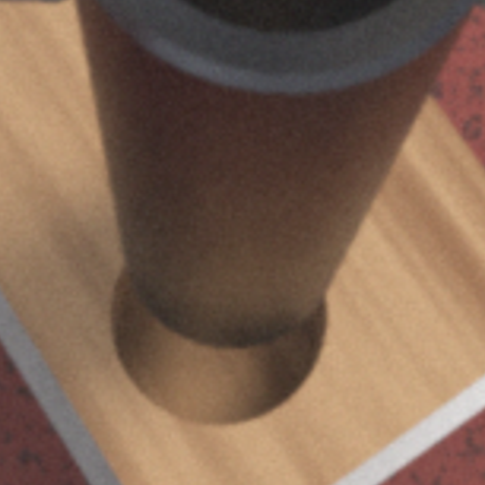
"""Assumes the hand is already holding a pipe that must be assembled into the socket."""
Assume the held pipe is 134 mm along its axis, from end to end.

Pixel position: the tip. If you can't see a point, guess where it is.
[231, 239]
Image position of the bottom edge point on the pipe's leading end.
[230, 349]
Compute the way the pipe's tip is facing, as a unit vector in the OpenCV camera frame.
[-0.07, 0.33, 0.94]
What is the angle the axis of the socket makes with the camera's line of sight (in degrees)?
9 degrees
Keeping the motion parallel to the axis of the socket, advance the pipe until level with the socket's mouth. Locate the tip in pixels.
[230, 250]
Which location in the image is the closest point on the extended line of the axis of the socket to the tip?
[220, 304]
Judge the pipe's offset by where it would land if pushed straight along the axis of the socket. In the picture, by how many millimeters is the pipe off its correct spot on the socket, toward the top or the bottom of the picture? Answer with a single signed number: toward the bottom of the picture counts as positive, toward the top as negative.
-9.9 mm
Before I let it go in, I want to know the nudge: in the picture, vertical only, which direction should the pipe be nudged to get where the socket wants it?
Down
